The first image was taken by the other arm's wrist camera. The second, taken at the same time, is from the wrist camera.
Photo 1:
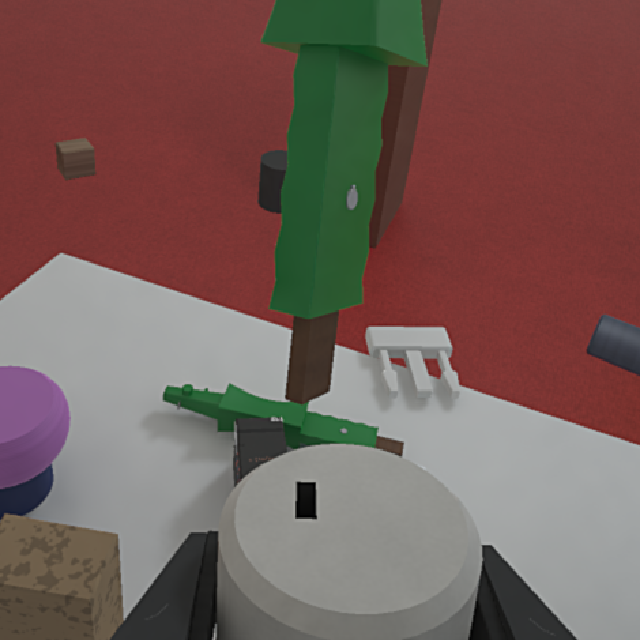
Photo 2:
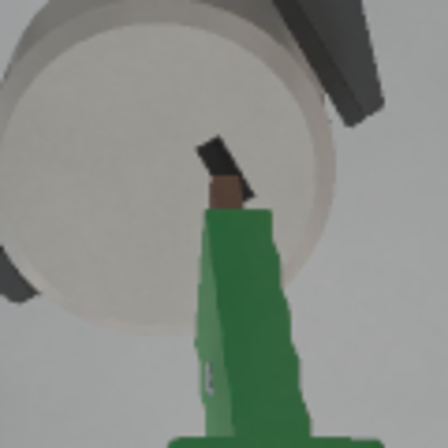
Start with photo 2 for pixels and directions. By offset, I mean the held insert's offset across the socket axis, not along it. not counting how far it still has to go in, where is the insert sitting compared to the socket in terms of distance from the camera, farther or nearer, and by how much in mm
nearer, 2.5 mm

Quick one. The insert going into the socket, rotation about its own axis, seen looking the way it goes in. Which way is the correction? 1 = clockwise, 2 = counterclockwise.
2

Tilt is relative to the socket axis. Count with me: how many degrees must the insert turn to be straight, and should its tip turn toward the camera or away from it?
13 degrees, away from the camera.

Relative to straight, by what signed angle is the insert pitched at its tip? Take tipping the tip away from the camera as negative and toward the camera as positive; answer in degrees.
+13°

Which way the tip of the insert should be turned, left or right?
It should be turned to the right.
